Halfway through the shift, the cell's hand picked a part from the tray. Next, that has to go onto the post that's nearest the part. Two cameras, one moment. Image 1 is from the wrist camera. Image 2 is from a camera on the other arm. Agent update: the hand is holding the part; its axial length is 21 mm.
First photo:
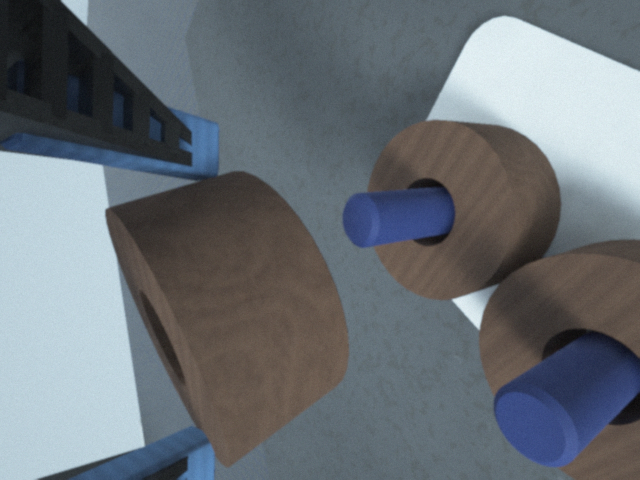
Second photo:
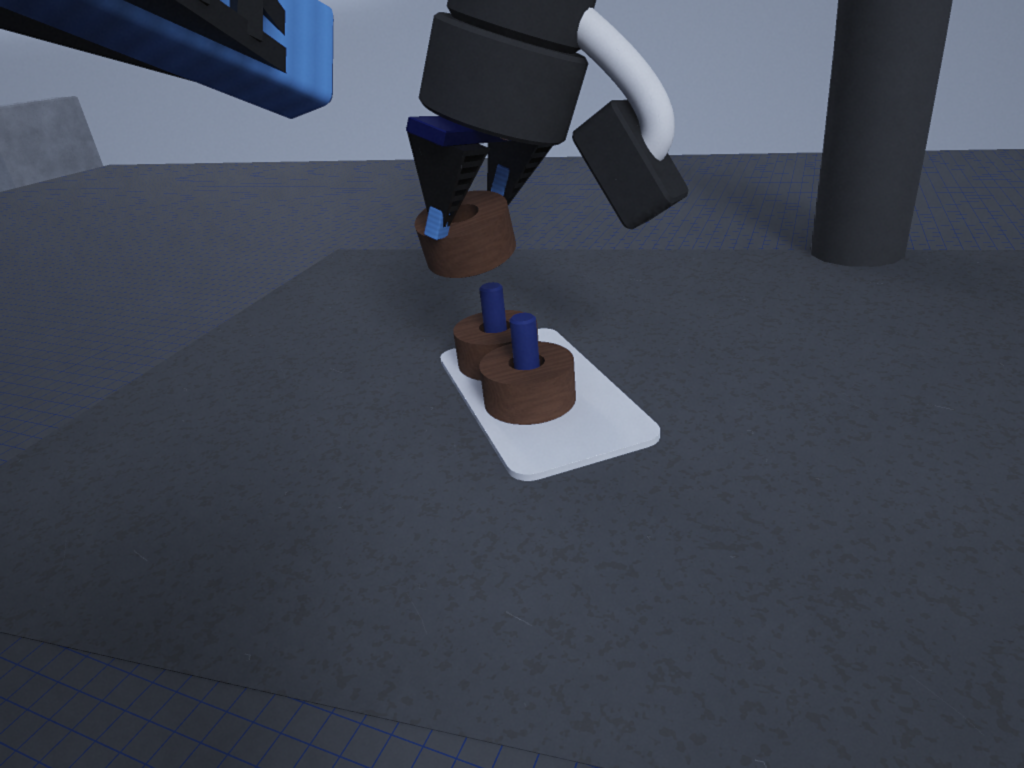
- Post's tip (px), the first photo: [356, 221]
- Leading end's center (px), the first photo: [271, 283]
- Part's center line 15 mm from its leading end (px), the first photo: [198, 319]
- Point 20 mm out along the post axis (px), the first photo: [275, 231]
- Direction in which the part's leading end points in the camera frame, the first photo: [0.77, -0.36, 0.53]
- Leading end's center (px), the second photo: [471, 252]
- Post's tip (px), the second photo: [490, 285]
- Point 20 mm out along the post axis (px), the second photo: [486, 248]
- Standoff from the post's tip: 20.8 mm
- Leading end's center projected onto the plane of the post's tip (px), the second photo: [476, 292]
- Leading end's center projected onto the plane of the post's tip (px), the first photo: [353, 266]

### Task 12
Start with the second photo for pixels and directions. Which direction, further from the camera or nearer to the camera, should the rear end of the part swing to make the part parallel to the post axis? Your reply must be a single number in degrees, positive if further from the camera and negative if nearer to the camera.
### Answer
+12

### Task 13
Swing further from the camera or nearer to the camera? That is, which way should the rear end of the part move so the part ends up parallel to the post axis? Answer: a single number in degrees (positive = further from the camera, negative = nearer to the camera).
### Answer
+12

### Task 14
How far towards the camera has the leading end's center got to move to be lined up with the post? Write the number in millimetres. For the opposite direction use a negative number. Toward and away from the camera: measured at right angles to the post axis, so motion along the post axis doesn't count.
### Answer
-7.2

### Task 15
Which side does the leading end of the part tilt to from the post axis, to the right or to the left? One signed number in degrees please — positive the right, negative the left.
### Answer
+7

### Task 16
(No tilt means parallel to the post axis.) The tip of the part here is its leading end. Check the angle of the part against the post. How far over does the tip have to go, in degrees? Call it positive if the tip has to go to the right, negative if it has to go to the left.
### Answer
-7°

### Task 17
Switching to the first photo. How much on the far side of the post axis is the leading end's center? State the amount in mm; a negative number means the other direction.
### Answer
+3.7
